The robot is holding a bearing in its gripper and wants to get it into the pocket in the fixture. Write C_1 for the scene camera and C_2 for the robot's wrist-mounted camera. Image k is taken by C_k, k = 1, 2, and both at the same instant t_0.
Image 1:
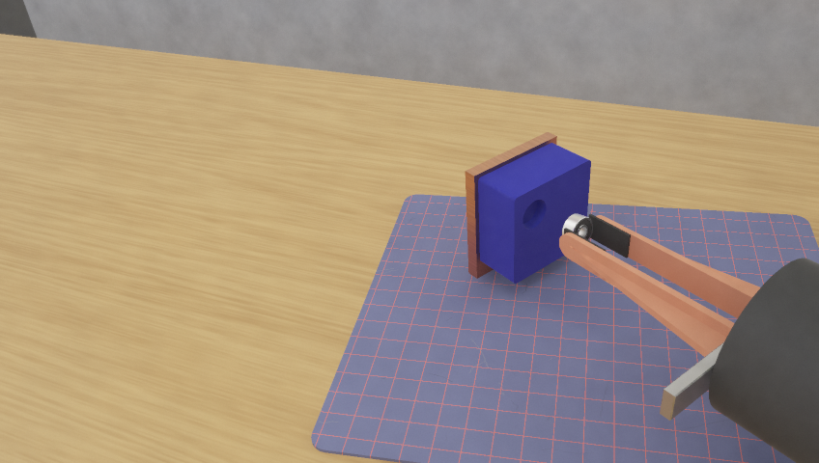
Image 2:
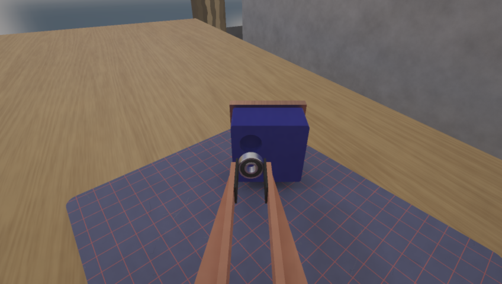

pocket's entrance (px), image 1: (534, 214)
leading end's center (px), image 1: (572, 229)
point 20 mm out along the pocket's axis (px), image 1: (559, 228)
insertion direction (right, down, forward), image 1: [-0.61, -0.42, 0.67]
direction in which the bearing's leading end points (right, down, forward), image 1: [-0.63, -0.30, 0.72]
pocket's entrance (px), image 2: (250, 144)
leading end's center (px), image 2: (250, 162)
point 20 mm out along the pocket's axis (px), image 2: (250, 159)
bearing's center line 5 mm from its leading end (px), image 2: (251, 166)
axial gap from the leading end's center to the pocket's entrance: 2.96 cm
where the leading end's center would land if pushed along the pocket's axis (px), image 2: (250, 139)
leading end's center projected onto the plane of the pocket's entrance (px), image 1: (534, 207)

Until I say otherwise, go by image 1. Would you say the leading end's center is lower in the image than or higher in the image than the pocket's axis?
higher

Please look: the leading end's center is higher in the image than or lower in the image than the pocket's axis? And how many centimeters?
higher, 0.34 cm

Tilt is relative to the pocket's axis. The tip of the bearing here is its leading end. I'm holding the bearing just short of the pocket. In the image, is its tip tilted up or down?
Down

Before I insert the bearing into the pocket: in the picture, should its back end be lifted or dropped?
Dropped

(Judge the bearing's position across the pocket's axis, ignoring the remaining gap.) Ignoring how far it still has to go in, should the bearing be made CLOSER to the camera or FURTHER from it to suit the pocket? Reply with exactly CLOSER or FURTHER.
FURTHER

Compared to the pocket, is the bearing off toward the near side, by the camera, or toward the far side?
Toward the near side, 3.2 mm.
